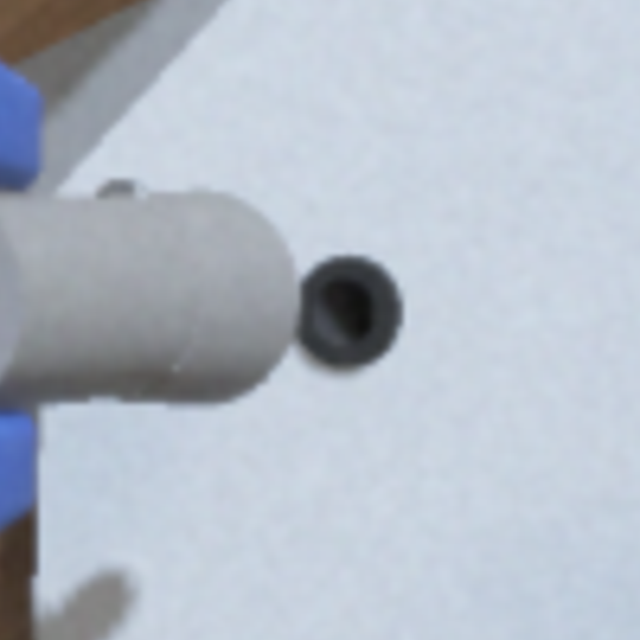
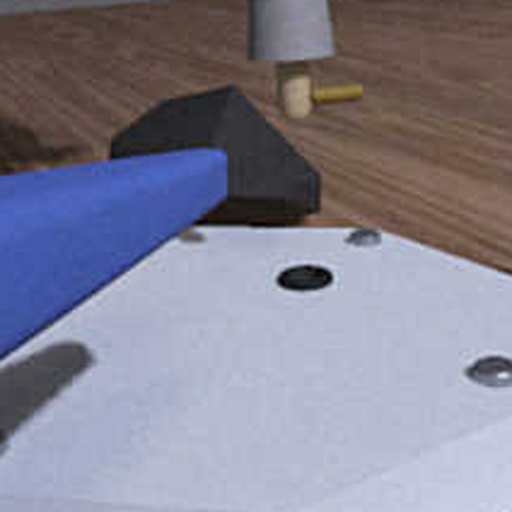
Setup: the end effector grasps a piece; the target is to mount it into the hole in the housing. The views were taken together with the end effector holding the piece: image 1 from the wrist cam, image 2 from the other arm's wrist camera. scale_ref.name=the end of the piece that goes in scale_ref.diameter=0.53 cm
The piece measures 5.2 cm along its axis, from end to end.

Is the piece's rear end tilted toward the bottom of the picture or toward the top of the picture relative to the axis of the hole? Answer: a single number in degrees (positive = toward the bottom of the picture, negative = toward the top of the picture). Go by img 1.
+1

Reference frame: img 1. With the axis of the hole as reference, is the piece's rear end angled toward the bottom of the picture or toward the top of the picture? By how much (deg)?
1° down

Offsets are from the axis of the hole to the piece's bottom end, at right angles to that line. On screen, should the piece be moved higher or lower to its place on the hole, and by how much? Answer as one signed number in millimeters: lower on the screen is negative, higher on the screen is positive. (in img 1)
-0.9 mm

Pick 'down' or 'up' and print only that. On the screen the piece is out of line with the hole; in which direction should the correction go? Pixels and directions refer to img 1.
down

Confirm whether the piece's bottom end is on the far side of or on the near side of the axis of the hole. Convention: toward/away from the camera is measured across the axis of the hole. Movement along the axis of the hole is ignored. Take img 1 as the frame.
Near side

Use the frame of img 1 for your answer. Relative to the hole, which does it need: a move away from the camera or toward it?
away
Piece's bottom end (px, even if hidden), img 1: (262, 297)
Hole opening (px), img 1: (343, 311)
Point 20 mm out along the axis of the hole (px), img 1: (245, 310)
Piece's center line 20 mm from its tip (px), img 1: (125, 298)
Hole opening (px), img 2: (304, 273)
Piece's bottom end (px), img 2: (295, 115)
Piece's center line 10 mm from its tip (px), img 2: (291, 54)
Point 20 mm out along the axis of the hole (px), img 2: (298, 159)
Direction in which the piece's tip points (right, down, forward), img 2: [0.08, 0.99, 0.13]
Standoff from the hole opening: 28.6 mm
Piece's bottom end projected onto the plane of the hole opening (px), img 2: (305, 284)
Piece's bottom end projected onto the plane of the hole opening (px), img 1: (401, 301)
